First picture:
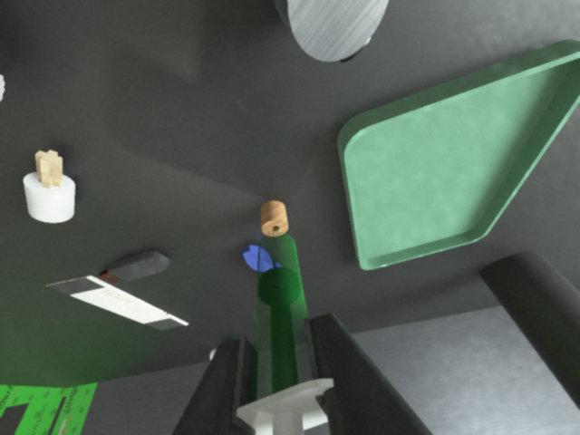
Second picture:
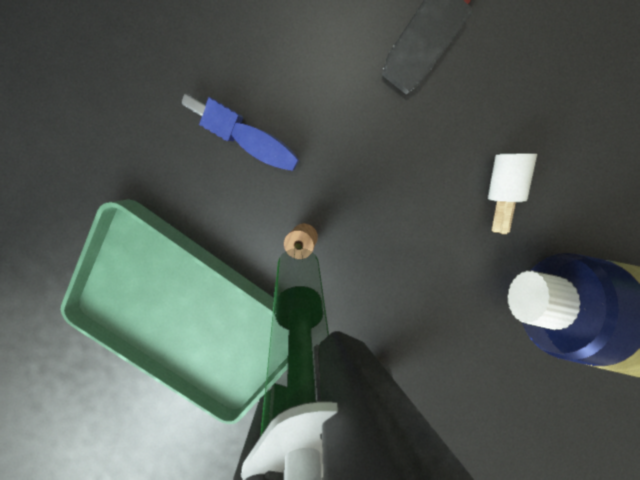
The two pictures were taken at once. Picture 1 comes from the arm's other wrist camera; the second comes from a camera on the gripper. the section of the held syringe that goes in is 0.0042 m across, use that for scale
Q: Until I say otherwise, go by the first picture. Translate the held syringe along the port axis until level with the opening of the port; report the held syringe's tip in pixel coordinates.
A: (275, 228)
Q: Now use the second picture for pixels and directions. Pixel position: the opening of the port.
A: (298, 245)
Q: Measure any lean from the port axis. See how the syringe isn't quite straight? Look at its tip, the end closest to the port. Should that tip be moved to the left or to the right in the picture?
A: Right
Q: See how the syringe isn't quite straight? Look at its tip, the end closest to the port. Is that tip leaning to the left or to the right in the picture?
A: Left
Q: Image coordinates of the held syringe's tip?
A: (298, 246)
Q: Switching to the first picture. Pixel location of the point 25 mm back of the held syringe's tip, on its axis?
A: (277, 258)
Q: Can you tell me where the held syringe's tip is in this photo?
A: (275, 229)
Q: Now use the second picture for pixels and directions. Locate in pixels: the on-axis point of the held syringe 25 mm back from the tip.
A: (298, 277)
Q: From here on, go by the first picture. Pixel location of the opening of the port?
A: (275, 228)
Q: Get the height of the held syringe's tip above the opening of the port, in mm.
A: 0.7
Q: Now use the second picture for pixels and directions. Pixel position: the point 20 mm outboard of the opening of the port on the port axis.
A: (288, 260)
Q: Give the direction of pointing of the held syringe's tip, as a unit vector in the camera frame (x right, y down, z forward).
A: [-0.10, -0.50, 0.86]
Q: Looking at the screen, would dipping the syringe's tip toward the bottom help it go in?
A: Yes
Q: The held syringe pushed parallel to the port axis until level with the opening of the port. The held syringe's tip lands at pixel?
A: (298, 245)
